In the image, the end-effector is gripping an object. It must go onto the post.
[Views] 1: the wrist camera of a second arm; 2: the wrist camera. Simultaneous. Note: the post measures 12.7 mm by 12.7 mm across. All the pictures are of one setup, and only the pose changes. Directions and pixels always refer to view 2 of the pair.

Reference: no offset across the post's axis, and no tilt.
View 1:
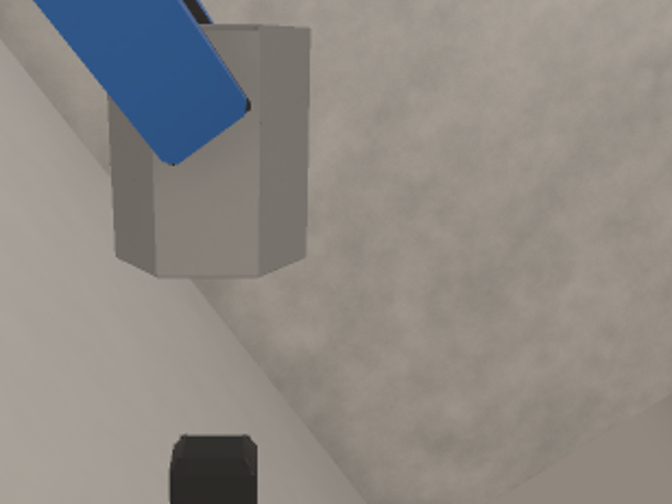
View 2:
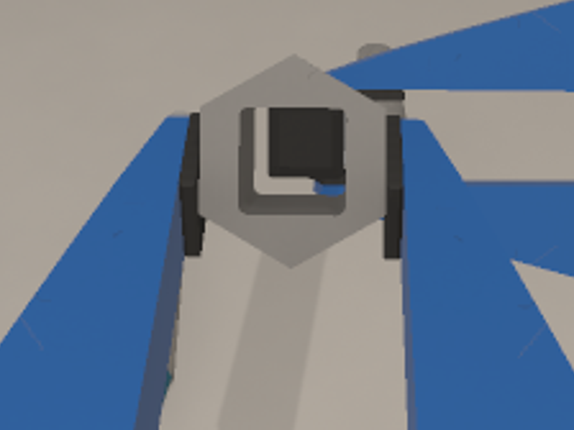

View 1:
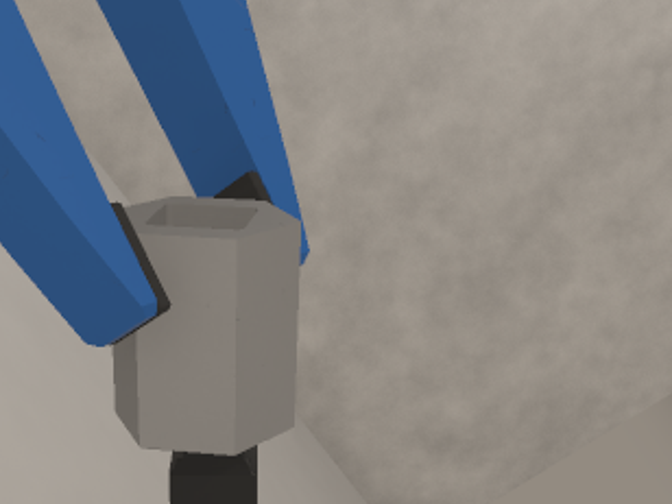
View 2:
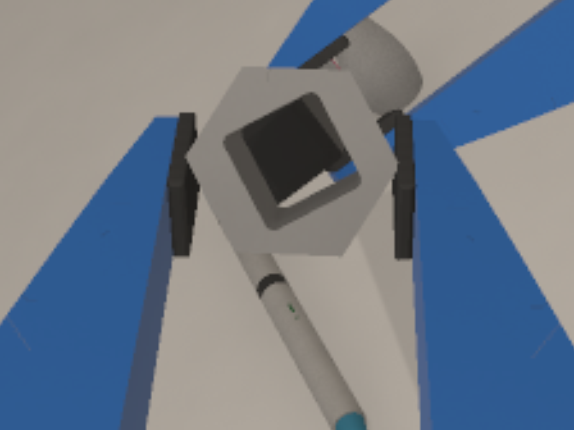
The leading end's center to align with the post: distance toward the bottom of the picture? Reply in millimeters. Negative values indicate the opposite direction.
+0.3
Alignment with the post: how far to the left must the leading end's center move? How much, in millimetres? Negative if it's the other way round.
+2.6
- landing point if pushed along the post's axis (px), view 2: [301, 146]

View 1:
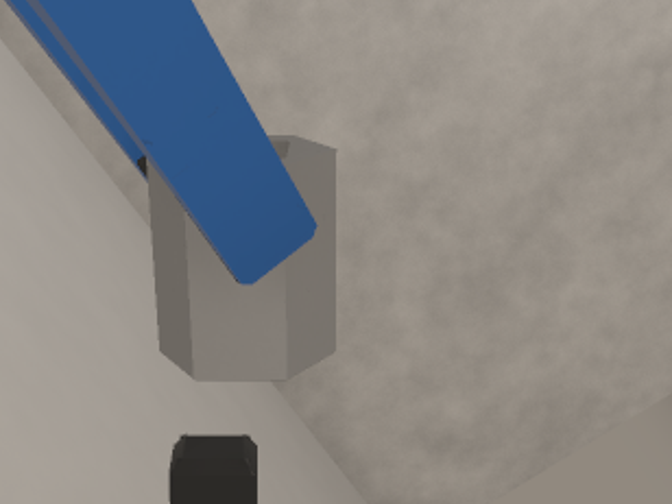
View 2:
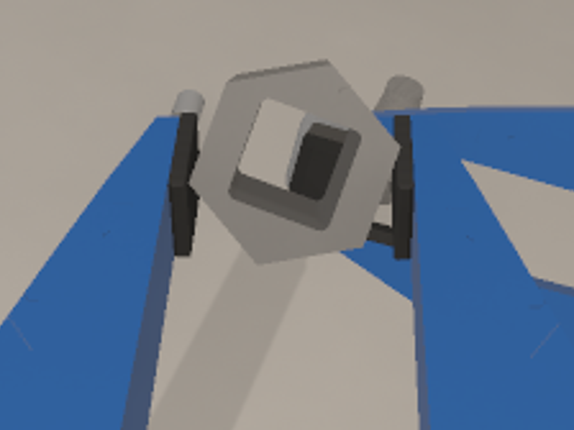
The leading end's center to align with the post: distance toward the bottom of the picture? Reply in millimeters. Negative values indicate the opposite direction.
+6.6
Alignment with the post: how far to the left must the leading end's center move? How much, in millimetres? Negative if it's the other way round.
-5.3
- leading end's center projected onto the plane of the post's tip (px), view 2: [297, 140]
